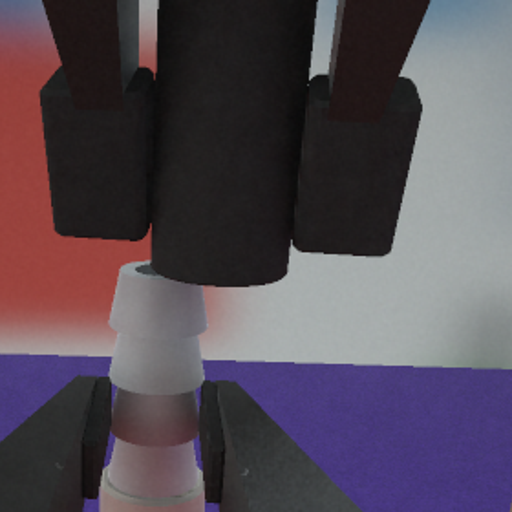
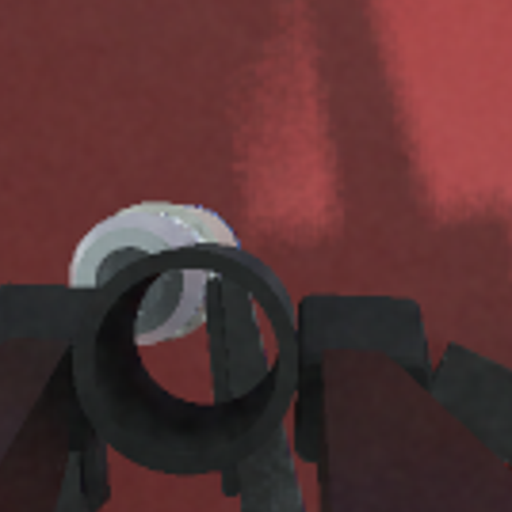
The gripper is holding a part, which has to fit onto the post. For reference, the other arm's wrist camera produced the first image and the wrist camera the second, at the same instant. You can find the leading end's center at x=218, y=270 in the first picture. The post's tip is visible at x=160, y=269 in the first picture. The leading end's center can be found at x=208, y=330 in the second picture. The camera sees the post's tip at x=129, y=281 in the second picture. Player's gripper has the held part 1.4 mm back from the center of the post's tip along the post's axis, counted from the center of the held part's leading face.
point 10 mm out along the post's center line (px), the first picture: x=163, y=183
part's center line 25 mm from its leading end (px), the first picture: x=236, y=18
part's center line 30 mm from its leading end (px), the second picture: x=188, y=358
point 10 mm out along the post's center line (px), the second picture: x=118, y=285
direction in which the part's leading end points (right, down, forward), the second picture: [0.03, 0.08, 1.00]
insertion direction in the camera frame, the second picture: [0.03, 0.08, 1.00]
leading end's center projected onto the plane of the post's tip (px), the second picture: x=208, y=329
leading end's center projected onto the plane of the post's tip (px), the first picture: x=217, y=282

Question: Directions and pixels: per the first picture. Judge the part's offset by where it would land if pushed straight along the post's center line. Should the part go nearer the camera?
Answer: No

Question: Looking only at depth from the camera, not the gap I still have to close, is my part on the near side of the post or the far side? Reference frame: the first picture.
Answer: It's on the near side.

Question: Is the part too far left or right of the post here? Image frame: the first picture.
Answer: right

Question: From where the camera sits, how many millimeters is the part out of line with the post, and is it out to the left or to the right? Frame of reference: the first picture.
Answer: 6.8 mm, to the right

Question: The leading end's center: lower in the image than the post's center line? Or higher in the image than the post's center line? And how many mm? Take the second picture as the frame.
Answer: lower, 4.3 mm
